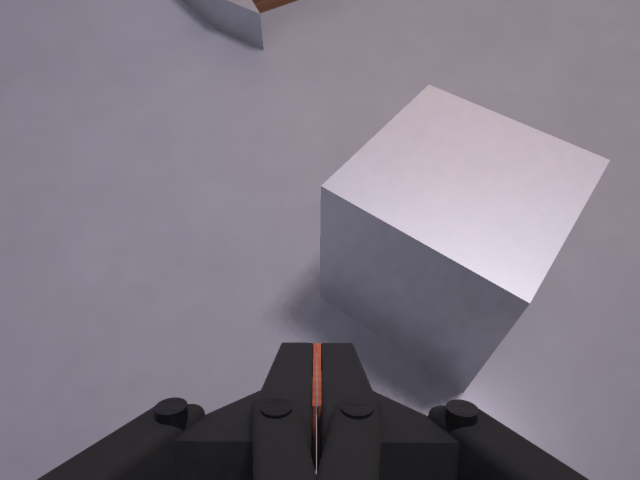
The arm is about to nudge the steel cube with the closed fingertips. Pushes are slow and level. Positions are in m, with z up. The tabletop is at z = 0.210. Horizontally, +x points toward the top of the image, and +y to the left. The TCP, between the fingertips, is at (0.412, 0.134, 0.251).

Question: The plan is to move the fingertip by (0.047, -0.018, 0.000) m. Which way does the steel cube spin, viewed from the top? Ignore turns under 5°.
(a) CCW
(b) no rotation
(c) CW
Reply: c

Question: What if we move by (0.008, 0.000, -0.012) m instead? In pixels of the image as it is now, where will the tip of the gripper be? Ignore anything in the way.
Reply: (316, 376)

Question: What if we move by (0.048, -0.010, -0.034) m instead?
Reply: (348, 284)

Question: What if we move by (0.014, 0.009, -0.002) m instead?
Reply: (278, 336)
